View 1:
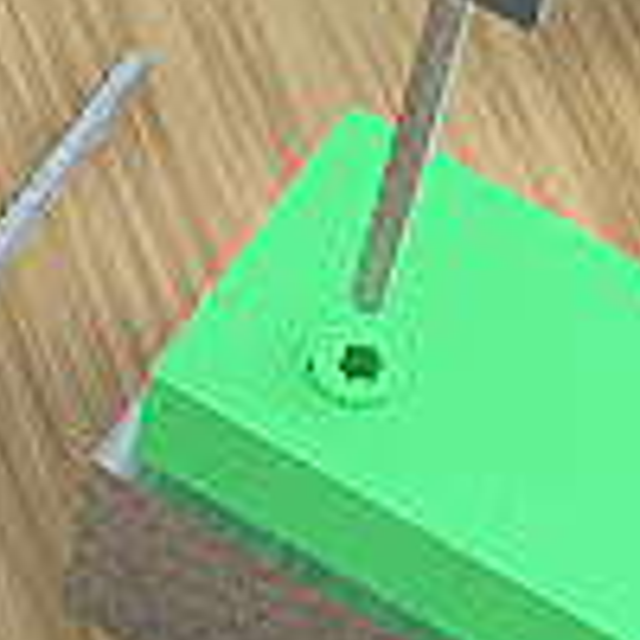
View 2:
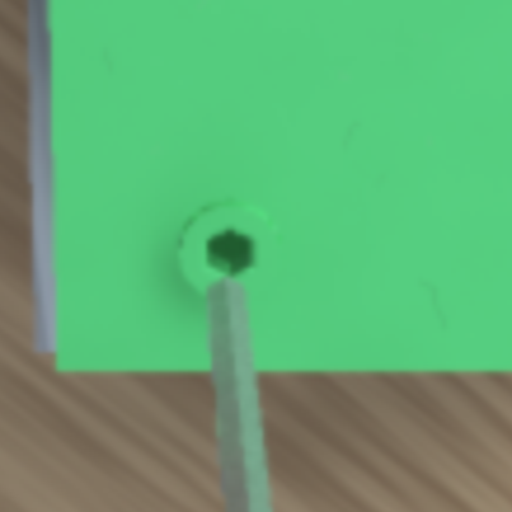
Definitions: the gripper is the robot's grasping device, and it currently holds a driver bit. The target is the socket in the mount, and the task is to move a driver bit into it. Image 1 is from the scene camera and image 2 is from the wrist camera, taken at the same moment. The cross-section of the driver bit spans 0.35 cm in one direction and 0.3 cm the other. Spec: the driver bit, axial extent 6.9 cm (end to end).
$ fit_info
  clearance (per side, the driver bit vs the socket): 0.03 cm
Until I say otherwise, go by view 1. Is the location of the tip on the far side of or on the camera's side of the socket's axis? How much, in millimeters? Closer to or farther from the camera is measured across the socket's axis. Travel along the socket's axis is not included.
0 mm

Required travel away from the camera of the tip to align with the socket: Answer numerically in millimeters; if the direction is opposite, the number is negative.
0

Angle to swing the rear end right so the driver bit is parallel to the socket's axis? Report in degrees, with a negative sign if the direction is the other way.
-1

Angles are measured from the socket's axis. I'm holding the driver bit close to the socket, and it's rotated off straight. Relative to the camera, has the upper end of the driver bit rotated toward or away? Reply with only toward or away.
toward

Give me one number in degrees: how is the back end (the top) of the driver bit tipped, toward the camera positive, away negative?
+4°

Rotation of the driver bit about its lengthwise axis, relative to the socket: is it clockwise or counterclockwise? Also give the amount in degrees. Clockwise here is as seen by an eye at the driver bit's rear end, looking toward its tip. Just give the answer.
0°
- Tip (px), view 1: (368, 300)
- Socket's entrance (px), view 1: (359, 361)
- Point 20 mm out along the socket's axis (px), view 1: (393, 222)
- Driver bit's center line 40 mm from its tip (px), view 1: (443, 34)
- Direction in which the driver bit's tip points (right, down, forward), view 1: [-0.07, 0.62, 0.79]
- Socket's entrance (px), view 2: (229, 254)
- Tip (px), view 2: (225, 295)
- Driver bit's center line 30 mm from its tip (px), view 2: (242, 458)
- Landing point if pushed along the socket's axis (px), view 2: (225, 259)
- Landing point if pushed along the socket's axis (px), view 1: (352, 362)
